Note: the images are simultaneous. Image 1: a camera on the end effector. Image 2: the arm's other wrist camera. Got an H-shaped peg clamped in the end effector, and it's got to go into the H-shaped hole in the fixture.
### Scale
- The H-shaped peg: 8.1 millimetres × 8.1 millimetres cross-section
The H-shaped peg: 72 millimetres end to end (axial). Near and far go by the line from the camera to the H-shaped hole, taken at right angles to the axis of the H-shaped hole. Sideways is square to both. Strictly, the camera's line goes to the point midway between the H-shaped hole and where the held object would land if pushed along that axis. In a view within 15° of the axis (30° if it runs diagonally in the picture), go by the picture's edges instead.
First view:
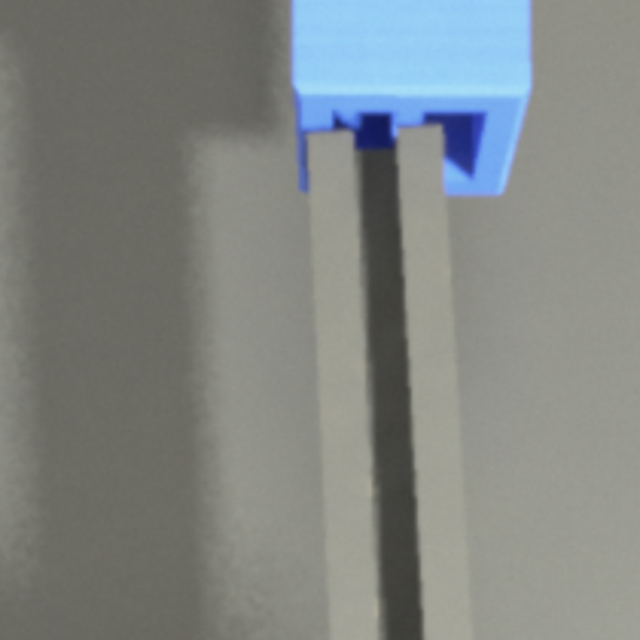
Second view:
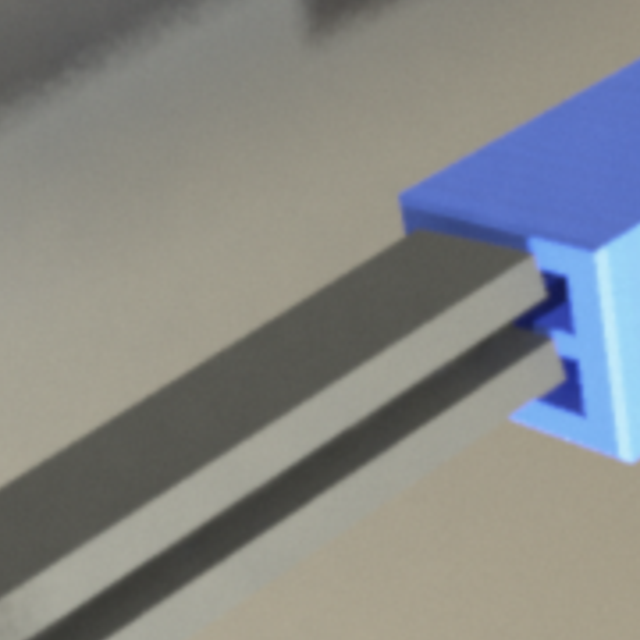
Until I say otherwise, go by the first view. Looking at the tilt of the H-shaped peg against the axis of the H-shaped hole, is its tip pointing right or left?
Left
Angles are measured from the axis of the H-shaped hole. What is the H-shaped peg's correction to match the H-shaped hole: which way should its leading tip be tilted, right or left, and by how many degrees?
Right, 2 degrees
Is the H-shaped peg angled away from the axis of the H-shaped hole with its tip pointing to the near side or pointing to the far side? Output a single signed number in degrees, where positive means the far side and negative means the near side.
-1
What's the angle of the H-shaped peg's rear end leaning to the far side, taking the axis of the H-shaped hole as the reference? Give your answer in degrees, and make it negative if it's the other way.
1
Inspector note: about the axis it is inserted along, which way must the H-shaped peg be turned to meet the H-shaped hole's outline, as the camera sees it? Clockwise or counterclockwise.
clockwise
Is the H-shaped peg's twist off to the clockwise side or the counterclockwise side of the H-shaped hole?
counterclockwise
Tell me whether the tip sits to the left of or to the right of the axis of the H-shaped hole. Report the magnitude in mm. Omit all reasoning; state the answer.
2 mm left
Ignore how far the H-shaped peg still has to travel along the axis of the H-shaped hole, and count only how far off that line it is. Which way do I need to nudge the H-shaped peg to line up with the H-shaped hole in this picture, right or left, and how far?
Right, 2 mm
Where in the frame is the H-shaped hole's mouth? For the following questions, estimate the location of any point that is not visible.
(406, 147)
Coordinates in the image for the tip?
(376, 155)
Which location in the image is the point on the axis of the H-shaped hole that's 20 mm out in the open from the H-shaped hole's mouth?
(409, 458)
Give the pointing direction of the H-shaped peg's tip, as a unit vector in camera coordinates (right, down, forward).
[-0.05, -0.99, 0.12]
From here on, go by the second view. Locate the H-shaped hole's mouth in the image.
(505, 326)
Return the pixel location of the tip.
(493, 299)
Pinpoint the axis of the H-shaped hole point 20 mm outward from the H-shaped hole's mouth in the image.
(251, 483)
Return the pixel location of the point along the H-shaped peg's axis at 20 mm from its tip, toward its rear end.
(235, 467)
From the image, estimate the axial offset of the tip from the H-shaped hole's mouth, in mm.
0
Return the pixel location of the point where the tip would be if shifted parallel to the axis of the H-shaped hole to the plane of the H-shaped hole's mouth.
(497, 296)
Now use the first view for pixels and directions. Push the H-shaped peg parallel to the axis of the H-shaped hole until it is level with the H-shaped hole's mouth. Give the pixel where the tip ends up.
(376, 149)
